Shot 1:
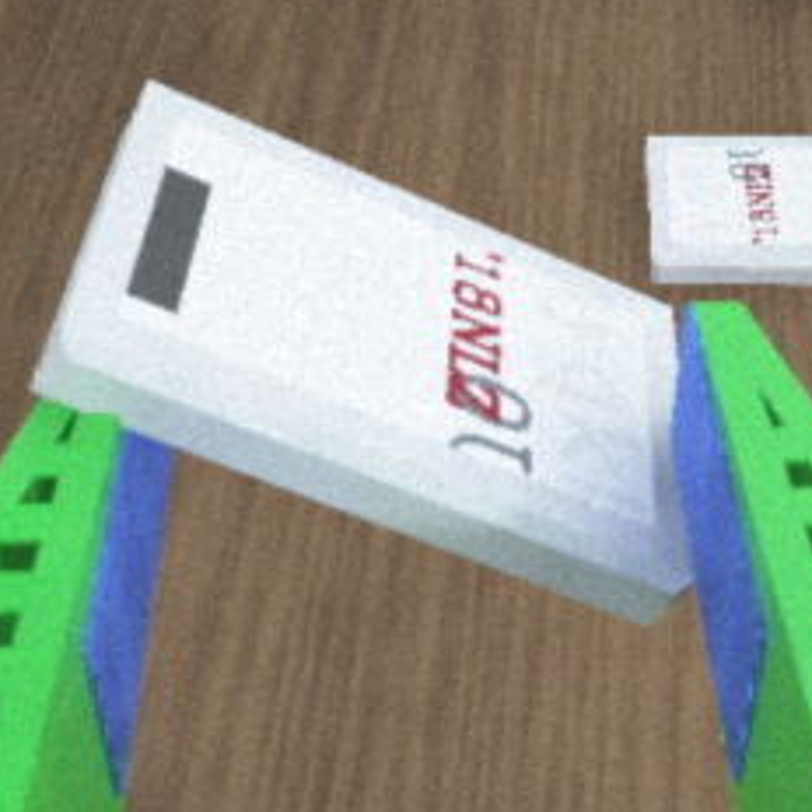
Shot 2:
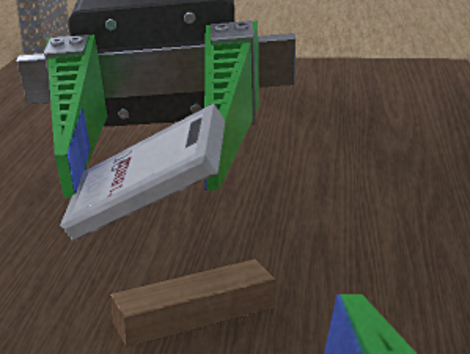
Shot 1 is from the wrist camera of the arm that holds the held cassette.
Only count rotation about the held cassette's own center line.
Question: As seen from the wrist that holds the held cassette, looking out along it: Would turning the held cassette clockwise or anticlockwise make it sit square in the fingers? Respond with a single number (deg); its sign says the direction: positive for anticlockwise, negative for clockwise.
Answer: 28

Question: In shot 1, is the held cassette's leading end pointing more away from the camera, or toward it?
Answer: Away

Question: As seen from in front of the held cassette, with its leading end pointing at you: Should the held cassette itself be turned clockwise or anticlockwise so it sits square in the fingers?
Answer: Clockwise

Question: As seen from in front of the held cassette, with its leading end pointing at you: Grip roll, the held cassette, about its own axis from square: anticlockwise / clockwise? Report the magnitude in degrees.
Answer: Anticlockwise, 28°

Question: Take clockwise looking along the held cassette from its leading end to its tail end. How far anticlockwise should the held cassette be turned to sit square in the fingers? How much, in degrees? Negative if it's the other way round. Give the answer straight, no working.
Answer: -28
